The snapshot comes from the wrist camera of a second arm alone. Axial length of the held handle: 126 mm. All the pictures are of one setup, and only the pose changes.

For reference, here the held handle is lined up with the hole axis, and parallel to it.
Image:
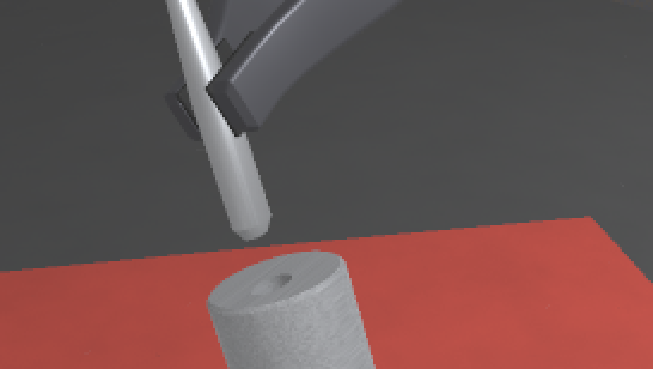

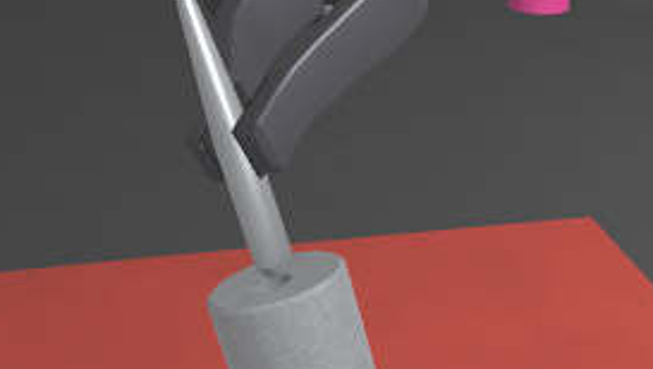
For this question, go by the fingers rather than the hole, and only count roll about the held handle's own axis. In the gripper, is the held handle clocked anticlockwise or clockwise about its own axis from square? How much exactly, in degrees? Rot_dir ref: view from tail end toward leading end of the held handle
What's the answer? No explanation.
0°

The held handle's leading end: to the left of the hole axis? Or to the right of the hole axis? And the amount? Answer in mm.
right, 3 mm

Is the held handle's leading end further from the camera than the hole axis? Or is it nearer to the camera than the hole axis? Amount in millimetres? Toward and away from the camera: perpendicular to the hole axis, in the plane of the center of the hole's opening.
further, 3 mm

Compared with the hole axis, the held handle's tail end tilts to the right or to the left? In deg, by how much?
left, 1°

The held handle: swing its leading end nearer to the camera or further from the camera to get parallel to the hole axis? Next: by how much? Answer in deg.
further, 2°

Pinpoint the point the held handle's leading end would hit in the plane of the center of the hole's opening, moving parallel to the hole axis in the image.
(279, 278)

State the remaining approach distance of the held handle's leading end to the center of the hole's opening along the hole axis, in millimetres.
2 mm

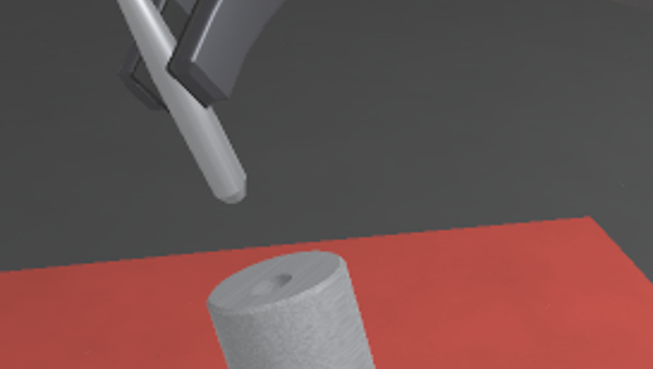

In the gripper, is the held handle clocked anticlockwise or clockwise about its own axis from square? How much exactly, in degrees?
anticlockwise, 31°

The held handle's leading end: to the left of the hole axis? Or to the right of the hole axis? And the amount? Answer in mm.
left, 2 mm

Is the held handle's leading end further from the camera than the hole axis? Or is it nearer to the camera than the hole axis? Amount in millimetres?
nearer, 2 mm

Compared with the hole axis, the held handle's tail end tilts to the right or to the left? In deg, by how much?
left, 9°

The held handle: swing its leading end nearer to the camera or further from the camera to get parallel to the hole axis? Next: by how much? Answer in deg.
nearer, 14°

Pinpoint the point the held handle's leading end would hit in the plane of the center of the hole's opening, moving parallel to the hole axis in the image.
(265, 288)

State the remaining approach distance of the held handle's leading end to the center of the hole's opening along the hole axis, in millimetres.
29 mm

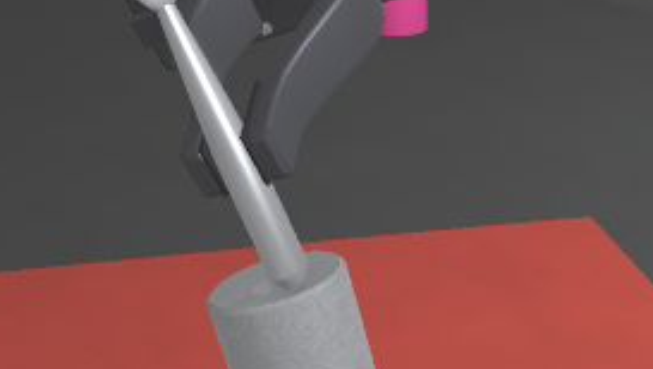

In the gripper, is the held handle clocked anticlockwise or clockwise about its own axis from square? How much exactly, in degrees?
clockwise, 13°

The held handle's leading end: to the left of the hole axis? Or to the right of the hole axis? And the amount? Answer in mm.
right, 7 mm

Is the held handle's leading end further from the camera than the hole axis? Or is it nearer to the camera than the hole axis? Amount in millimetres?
nearer, 10 mm

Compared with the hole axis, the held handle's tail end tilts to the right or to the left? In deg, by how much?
left, 7°

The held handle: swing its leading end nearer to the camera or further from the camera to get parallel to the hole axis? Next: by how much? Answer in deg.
further, 3°

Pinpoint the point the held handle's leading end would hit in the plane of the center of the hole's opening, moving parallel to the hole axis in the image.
(296, 288)

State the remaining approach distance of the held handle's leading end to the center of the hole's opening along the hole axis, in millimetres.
2 mm

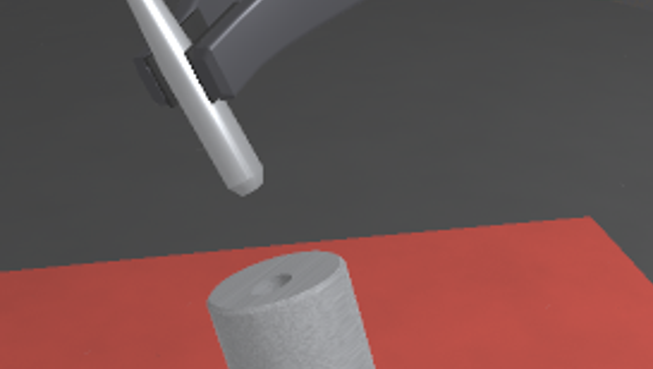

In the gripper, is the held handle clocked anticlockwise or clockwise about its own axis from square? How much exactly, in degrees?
anticlockwise, 9°

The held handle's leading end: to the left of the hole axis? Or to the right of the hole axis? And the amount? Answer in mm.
right, 3 mm

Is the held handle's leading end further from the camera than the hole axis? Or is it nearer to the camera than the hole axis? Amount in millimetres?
further, 3 mm

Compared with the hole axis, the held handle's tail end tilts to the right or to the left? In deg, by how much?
left, 12°

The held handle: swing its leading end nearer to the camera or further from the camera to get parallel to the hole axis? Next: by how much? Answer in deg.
further, 4°

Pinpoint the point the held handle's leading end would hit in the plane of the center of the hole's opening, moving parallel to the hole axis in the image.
(279, 277)

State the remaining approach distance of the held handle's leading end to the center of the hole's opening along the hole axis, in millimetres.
28 mm

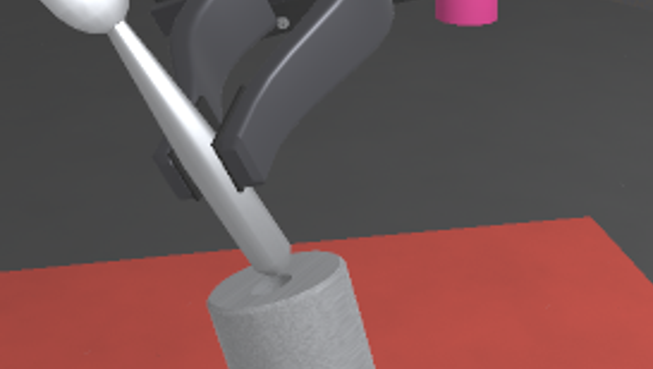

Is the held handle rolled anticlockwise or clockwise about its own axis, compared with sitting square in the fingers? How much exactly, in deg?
clockwise, 25°

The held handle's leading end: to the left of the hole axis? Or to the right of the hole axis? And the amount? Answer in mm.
right, 4 mm

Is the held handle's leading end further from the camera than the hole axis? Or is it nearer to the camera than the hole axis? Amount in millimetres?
0 mm

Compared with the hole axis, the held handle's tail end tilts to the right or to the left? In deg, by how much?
left, 15°

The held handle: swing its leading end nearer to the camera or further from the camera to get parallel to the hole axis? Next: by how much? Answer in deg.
nearer, 7°

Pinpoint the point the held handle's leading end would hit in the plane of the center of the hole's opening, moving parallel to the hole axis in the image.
(283, 280)

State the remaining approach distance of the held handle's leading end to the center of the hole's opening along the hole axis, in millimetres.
4 mm

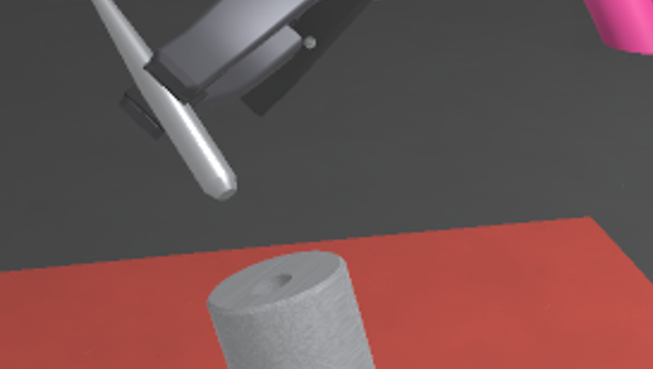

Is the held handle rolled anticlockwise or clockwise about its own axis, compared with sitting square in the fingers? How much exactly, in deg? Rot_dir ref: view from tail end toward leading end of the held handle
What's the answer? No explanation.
anticlockwise, 28°

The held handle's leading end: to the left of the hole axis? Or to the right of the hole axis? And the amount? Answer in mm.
left, 4 mm

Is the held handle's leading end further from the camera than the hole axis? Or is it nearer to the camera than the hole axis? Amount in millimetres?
further, 10 mm

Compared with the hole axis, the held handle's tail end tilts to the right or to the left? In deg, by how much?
left, 14°

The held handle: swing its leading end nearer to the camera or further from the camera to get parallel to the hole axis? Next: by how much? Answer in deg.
further, 29°

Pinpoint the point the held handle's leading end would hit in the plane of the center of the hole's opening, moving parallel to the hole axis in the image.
(254, 279)

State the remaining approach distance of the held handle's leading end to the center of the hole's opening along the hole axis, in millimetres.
28 mm
